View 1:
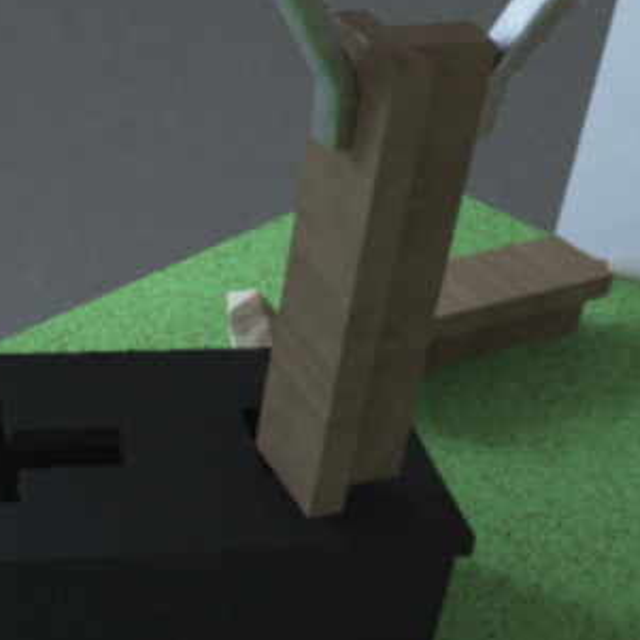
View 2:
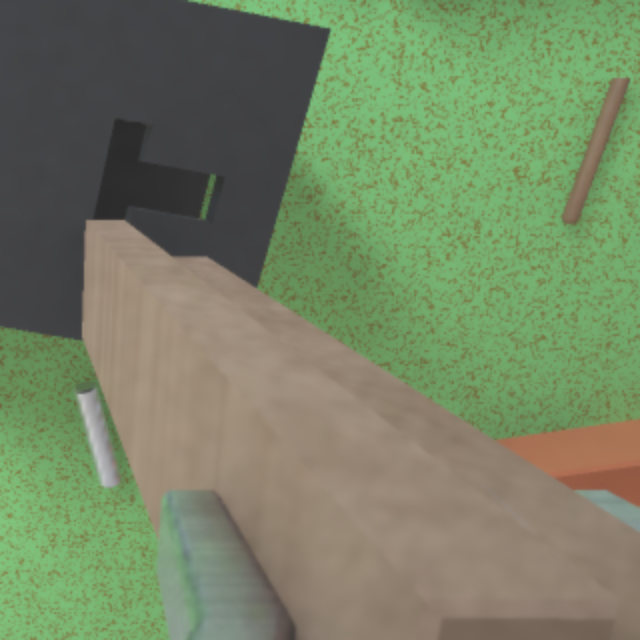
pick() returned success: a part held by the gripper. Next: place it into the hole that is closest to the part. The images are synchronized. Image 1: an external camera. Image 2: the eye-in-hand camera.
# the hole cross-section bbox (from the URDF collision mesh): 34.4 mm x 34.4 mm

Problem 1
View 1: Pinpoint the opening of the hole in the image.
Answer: (308, 438)

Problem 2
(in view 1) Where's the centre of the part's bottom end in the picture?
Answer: (334, 472)

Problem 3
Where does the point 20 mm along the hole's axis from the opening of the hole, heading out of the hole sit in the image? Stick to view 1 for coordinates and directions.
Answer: (319, 383)

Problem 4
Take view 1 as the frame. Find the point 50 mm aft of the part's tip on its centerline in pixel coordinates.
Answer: (364, 324)

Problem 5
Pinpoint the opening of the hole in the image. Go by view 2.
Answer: (160, 189)

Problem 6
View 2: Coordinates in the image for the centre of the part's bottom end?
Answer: (143, 279)

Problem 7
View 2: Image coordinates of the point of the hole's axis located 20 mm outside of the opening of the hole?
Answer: (182, 197)

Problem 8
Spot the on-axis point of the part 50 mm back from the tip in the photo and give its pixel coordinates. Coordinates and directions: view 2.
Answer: (202, 342)

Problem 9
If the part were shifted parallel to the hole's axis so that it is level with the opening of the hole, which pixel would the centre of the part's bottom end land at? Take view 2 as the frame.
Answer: (138, 273)

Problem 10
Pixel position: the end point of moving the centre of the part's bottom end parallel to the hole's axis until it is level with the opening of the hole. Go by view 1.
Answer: (330, 491)

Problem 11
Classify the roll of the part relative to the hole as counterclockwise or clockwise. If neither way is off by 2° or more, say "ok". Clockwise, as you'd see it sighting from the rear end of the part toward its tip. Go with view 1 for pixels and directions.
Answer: Counterclockwise

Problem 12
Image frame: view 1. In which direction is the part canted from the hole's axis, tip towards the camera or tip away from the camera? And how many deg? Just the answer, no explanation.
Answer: Away, 0.5°

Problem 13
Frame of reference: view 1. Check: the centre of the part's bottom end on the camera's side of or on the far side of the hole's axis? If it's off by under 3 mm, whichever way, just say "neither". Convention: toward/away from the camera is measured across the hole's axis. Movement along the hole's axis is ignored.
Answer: Camera's side
